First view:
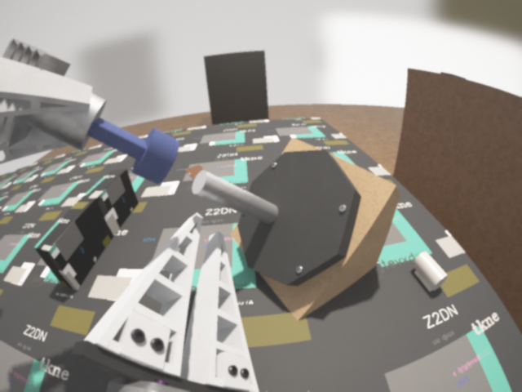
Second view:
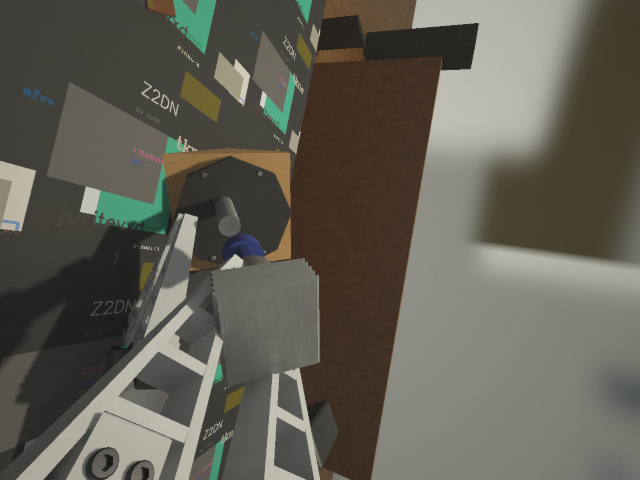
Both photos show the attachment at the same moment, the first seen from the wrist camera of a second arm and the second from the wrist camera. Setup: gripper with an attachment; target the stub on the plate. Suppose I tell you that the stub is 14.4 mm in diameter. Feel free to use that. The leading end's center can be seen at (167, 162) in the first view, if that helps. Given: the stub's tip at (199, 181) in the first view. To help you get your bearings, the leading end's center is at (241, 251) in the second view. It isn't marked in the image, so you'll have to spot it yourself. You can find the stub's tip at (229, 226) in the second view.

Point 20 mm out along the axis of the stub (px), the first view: (168, 167)
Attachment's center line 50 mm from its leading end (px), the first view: (74, 115)
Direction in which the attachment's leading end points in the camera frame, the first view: [0.71, 0.36, 0.61]
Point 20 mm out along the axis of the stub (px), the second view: (232, 236)
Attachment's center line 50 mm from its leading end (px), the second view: (255, 287)
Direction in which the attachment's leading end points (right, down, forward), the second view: [-0.35, -0.30, 0.89]
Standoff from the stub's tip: 24.8 mm
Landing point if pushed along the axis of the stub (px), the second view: (237, 238)
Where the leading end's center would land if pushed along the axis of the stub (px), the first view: (208, 181)
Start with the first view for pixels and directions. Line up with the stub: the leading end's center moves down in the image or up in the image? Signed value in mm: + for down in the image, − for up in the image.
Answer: 2.2
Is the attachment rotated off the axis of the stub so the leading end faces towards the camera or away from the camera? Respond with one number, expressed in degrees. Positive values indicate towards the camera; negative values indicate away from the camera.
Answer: 2
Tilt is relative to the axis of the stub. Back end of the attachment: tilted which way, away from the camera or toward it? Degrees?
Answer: Away from the camera, 2°
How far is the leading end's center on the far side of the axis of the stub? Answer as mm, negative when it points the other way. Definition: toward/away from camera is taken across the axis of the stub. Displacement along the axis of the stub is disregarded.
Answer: -9.6
